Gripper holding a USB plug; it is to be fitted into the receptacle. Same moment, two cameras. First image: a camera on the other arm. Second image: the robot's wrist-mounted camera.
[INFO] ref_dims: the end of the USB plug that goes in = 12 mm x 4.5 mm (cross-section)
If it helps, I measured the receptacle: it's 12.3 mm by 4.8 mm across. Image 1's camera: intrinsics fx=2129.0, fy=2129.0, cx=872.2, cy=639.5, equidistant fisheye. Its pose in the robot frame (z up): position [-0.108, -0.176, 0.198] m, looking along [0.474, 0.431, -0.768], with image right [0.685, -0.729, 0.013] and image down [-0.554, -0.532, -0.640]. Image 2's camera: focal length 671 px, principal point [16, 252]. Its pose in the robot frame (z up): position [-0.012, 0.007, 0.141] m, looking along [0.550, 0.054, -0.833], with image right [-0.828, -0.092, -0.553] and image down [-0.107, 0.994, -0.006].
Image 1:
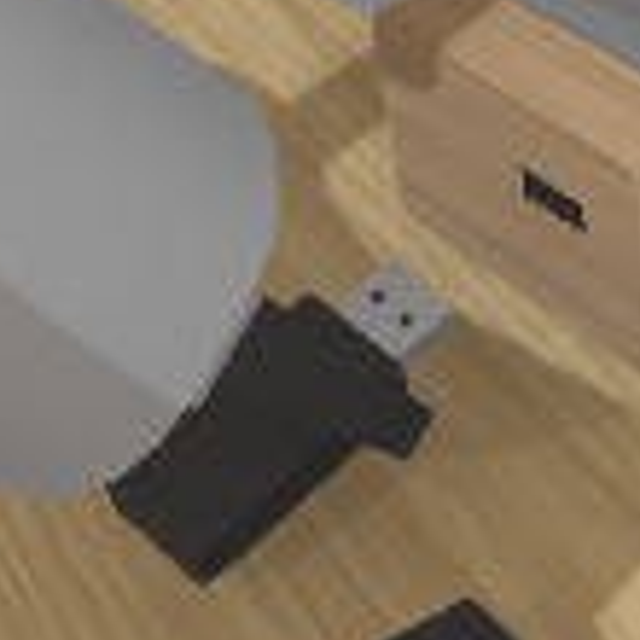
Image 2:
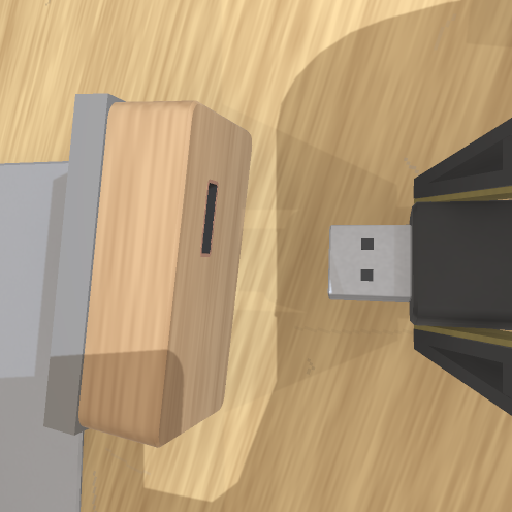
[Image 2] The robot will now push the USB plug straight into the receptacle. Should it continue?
Not yet. Swing the USB plug's back end 5° down in the image and 6° closer to the camera, pivoting on its leading end. Roll it 16° counterclockwise, as seen from its back end. Shift the USB plug 5.6 mm up in the image and 7.2 mm closer to the camera. Then guide it straight in.

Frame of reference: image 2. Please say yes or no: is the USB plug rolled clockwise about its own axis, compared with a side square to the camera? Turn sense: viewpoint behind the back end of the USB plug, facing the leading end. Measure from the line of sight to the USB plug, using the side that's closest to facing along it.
yes

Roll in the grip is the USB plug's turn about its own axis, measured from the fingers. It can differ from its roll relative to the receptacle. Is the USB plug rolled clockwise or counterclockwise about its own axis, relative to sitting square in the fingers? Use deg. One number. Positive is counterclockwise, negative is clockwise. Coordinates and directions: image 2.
-16
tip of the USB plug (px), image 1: [422, 291]
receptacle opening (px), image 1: [552, 200]
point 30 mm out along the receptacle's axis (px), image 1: [373, 310]
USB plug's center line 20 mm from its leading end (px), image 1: [314, 386]
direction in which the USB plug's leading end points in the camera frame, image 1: [0.61, -0.67, 0.42]
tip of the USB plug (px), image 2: [329, 262]
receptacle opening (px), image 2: [209, 218]
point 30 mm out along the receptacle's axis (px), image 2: [405, 234]
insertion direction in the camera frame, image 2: [-0.83, -0.11, 0.55]
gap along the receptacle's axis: 18.9 mm
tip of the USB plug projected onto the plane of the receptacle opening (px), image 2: [218, 250]
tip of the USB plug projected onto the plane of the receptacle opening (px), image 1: [531, 224]
